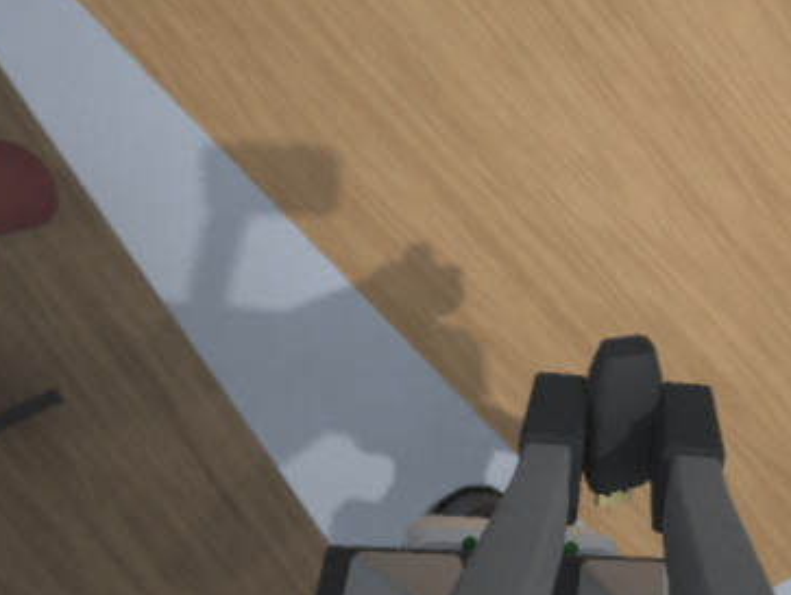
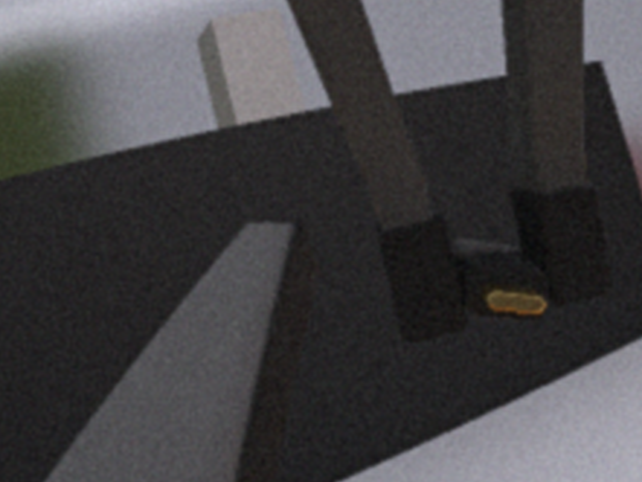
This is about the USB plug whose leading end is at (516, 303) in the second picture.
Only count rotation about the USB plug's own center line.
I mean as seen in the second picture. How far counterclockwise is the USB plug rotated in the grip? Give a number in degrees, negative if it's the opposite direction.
-21

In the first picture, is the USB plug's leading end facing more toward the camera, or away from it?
Away

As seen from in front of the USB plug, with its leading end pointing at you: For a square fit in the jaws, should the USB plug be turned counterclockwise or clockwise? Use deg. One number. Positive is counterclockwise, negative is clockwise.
21

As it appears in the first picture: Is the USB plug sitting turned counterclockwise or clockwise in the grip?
Counterclockwise

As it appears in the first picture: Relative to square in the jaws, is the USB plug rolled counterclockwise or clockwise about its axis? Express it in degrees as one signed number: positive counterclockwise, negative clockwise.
21
